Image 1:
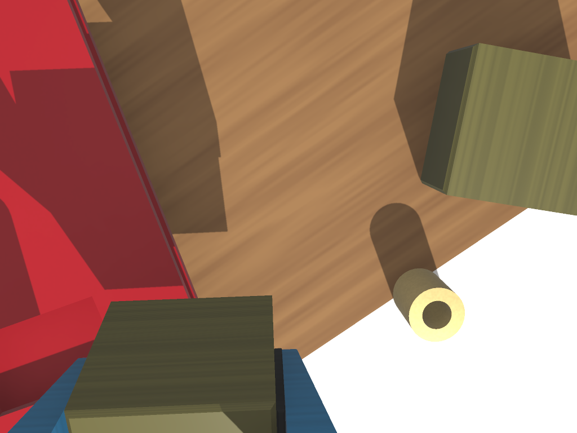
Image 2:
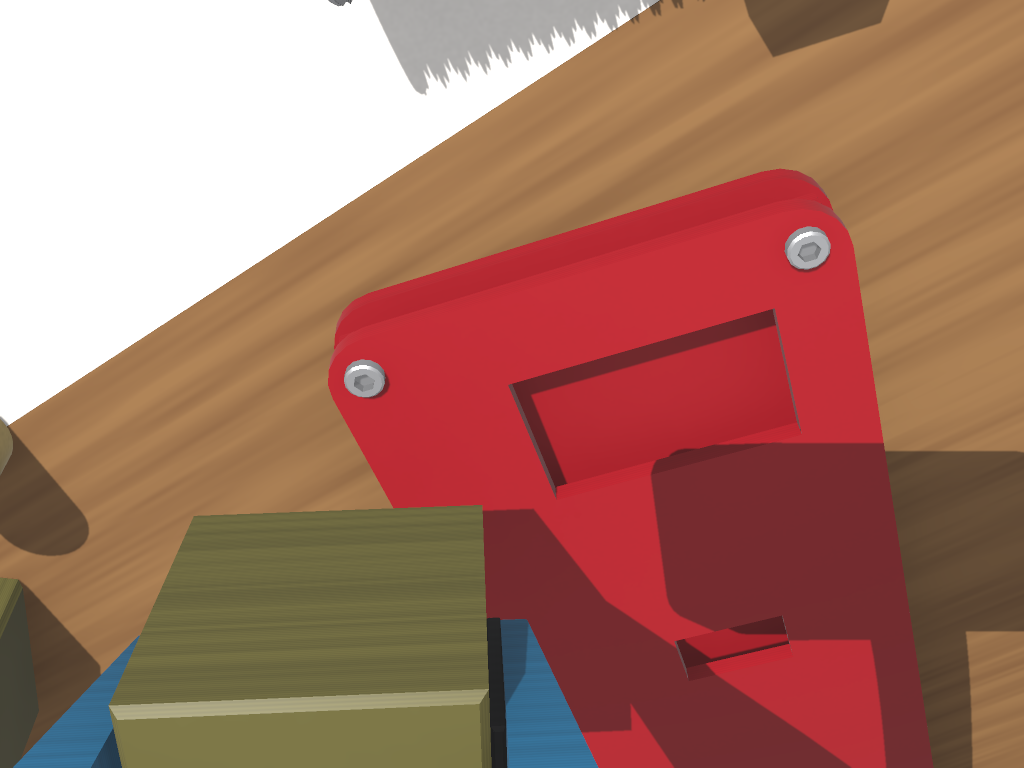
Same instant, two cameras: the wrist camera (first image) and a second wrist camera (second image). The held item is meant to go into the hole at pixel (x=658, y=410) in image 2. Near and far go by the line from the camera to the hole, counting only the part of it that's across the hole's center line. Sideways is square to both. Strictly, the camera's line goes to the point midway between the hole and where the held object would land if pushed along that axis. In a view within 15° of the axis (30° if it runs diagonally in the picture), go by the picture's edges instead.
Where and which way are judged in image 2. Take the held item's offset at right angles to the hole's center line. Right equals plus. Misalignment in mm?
-42 mm
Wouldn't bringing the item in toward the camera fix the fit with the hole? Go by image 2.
Yes
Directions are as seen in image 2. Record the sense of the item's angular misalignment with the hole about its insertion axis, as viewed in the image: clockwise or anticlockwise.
clockwise
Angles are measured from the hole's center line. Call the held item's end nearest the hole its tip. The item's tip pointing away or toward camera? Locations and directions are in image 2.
away
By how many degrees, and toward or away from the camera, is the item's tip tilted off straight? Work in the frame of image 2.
13.1 degrees, away from the camera.
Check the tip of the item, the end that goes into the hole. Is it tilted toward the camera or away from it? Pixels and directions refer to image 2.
Away from it
